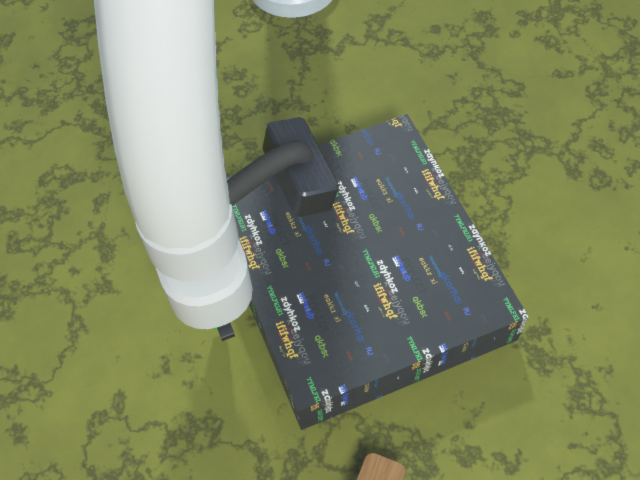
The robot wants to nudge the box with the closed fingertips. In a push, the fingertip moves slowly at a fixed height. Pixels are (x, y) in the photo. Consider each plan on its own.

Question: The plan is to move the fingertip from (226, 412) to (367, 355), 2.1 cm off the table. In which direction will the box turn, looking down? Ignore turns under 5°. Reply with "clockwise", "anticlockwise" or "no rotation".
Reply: anticlockwise

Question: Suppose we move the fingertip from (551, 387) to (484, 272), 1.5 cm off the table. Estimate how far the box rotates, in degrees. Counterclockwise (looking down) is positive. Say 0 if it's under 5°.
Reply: 20

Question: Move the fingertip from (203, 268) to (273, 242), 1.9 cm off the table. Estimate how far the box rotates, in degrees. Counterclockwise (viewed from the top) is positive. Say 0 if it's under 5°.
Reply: -8

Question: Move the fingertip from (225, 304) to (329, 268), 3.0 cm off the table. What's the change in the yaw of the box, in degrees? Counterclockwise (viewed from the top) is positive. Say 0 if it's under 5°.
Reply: 0

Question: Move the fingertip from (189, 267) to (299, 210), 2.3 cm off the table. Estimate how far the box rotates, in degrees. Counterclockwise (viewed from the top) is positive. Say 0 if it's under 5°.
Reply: -21

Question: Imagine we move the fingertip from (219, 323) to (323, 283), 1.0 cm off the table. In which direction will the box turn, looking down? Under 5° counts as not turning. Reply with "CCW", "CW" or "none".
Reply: none

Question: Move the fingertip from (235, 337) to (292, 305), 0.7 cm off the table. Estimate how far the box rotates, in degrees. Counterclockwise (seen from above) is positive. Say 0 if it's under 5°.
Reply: 0

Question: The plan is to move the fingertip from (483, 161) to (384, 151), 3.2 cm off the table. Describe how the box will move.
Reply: It slides, and turns counterclockwise by about 15° (seen from above).

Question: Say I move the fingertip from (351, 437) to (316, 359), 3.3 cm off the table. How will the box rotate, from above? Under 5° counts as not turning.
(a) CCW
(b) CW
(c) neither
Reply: b

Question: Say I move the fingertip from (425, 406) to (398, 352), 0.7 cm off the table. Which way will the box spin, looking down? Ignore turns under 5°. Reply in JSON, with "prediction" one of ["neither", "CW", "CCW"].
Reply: {"prediction": "neither"}

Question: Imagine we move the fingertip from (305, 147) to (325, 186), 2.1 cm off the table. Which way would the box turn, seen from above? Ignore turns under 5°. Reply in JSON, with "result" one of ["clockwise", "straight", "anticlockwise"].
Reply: {"result": "straight"}

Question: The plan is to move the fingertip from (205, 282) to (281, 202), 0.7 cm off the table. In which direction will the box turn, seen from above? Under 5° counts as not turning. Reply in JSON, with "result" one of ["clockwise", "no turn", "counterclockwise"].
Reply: {"result": "clockwise"}
